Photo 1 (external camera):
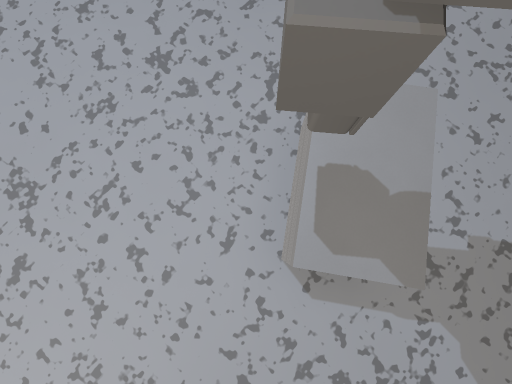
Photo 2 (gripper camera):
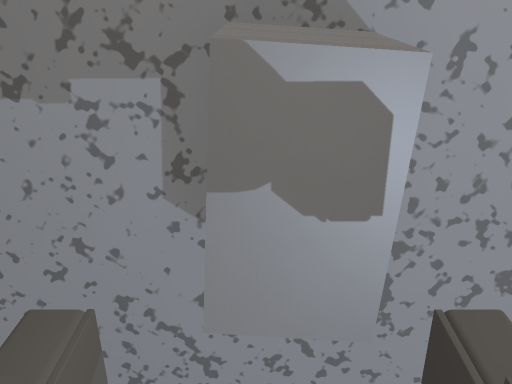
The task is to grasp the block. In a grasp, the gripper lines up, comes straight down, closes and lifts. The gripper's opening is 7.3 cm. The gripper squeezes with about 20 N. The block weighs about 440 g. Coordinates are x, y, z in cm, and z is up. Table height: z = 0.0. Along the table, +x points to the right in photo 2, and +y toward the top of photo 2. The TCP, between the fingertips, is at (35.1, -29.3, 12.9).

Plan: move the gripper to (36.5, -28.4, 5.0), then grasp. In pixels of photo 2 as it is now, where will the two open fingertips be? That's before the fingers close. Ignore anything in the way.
(204, 180) and (398, 179)

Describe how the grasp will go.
It's held firmly, and lifts cleanly.
